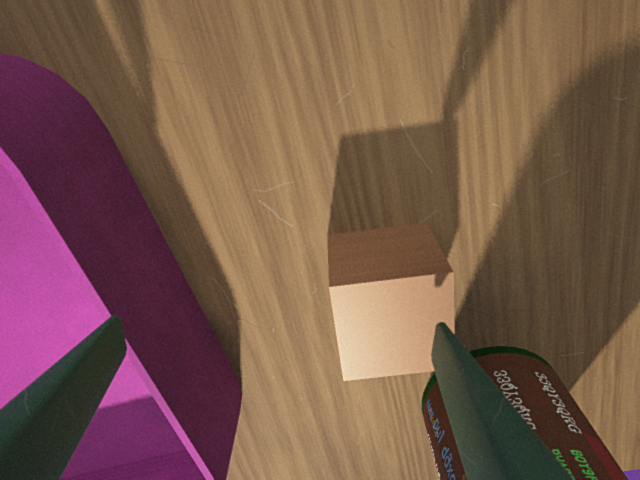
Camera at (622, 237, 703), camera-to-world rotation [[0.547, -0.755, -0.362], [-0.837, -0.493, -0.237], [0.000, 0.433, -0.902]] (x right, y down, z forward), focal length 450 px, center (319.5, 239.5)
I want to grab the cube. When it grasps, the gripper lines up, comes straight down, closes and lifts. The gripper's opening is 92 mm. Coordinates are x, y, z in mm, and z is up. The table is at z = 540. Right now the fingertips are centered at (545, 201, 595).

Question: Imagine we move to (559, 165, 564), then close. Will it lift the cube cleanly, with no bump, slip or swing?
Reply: Yes

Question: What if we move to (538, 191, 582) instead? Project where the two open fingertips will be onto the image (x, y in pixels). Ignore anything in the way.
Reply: (160, 338) and (434, 344)

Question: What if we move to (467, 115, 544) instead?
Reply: (263, 451) and (445, 454)

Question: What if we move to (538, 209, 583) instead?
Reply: (108, 314) and (392, 320)

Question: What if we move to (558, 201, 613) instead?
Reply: (115, 344) and (482, 351)
